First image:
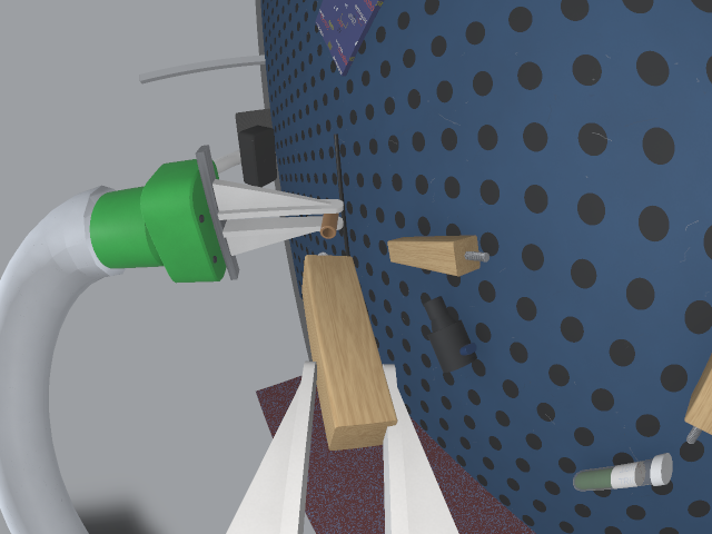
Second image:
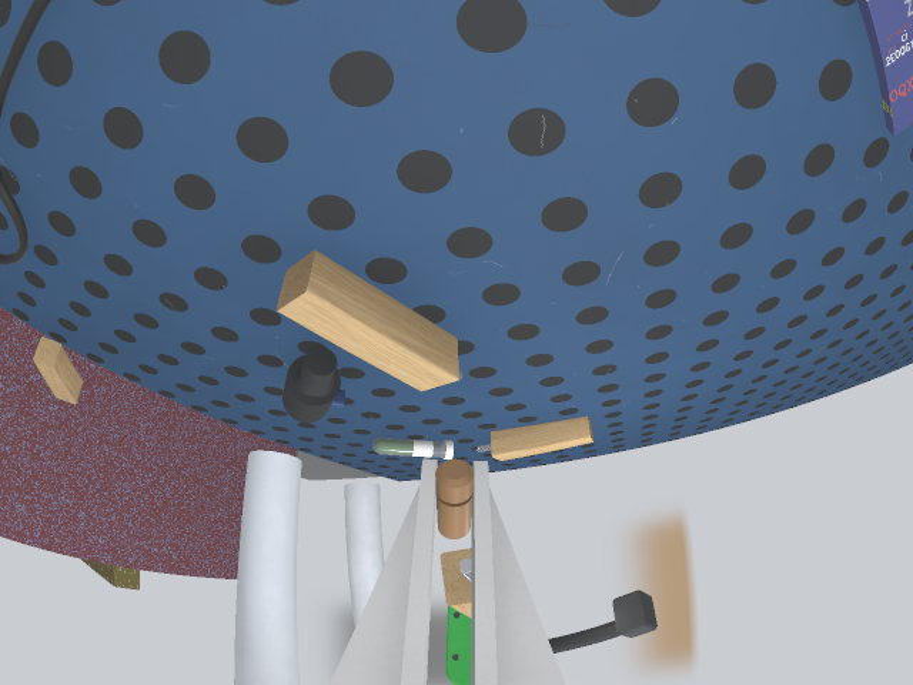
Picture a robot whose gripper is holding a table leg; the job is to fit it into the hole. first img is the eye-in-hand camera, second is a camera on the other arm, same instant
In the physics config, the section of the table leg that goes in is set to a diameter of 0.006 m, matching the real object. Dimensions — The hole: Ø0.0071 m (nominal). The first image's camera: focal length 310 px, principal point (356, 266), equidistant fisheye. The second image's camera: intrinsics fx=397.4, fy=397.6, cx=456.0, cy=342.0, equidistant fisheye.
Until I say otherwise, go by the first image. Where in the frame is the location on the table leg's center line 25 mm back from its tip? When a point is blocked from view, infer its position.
(328, 284)

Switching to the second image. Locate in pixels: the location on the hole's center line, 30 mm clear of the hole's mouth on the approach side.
(453, 567)

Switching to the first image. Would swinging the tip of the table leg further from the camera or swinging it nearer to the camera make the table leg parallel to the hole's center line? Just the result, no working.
Nearer

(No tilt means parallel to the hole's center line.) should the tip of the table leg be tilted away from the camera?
no

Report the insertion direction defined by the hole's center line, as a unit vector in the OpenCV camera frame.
[0.03, -0.69, 0.73]

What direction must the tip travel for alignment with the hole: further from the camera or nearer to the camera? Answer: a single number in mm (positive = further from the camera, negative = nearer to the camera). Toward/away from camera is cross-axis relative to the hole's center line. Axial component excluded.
4.7

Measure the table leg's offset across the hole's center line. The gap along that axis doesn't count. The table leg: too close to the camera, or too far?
Too close

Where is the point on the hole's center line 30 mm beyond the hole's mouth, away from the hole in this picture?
(322, 265)

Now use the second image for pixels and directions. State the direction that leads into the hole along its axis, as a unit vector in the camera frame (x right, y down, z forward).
[0.01, -0.85, -0.52]

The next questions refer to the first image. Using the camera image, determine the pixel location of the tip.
(322, 256)

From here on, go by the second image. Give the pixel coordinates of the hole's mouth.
(454, 526)

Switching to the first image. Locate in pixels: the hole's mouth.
(328, 232)

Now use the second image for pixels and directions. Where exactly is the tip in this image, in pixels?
(466, 565)

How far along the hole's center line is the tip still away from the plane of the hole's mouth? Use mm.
27.7 mm

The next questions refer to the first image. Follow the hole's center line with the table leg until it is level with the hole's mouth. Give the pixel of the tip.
(327, 226)

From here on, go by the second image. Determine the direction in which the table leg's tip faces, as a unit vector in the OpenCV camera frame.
[-0.14, -0.71, -0.69]

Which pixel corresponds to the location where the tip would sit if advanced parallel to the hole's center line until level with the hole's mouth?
(469, 526)

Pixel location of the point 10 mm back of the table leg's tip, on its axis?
(469, 571)

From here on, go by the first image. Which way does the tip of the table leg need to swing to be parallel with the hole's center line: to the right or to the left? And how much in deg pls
11 degrees right

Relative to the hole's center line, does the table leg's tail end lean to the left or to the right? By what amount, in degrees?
11 degrees right

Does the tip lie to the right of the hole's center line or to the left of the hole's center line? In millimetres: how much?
0.7 mm left

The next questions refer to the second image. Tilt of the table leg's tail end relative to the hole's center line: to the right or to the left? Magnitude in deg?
8 degrees right

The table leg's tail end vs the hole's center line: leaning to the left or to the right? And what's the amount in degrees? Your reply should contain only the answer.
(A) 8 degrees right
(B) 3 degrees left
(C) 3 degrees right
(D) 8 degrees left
A
